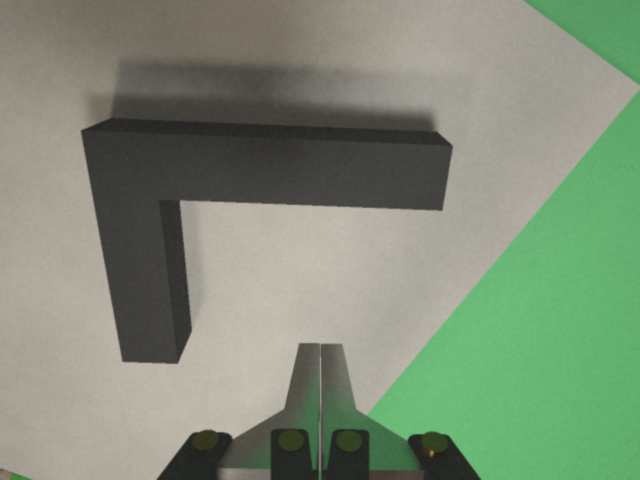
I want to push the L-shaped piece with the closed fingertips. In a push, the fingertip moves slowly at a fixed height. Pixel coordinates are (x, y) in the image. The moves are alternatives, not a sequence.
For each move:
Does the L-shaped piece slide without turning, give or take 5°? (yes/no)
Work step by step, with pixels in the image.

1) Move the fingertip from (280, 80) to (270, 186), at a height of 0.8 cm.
Center of mass: (222, 207)
Looking along the push, its line passes 2.0 cm left of the center of mass.
Pushing on the left turns it clockwise.
Answer: no

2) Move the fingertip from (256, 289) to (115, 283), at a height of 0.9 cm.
Center of mass: (222, 207)
Looking along the push, its line passes 4.5 cm left of the center of mass.
Pushing on the left turns it clockwise.
Answer: no

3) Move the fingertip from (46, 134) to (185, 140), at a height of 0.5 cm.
Center of mass: (222, 207)
Looking along the push, its line passes 2.7 cm left of the center of mass.
Pushing on the left turns it clockwise.
Answer: no

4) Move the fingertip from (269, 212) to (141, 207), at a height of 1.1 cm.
Center of mass: (222, 207)
Looking along the push, its line passes 0.3 cm left of the center of mass.
That leaves almost no lever to turn it.
Answer: yes

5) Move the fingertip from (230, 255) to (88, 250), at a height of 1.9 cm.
Center of mass: (222, 207)
Looking along the push, its line passes 2.2 cm left of the center of mass.
Pushing on the left turns it clockwise.
Answer: no

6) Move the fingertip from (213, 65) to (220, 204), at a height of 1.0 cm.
Center of mass: (222, 207)
Looking along the push, its line passes 0.2 cm right of the center of mass.
That leaves almost no lever to turn it.
Answer: yes
